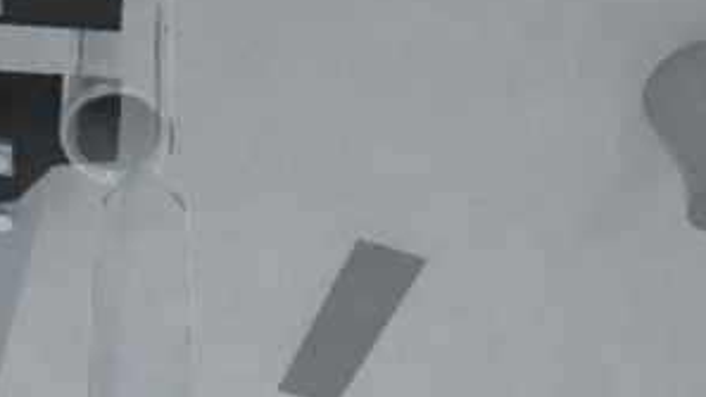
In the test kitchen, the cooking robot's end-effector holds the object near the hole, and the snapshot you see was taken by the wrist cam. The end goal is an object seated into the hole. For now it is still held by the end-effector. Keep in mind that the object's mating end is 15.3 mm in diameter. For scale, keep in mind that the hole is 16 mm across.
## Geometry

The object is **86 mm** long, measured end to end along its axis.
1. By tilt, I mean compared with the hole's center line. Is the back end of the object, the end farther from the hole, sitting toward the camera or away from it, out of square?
Toward the camera

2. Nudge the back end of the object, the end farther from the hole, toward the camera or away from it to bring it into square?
Away from it

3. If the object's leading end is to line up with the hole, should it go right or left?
left

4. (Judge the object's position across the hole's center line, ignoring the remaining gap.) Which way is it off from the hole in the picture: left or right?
Right

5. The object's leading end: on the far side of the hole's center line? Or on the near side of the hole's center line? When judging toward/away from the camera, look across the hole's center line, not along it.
near side

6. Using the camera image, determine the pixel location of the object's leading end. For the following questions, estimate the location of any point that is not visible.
x=143, y=170

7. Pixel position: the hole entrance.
x=116, y=137

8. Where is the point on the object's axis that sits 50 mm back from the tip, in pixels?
x=140, y=386

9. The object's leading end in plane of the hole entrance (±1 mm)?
no

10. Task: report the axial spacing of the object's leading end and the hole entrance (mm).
16 mm

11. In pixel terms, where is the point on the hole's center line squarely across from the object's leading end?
x=114, y=196

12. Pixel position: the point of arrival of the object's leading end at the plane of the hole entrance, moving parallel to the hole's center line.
x=143, y=111
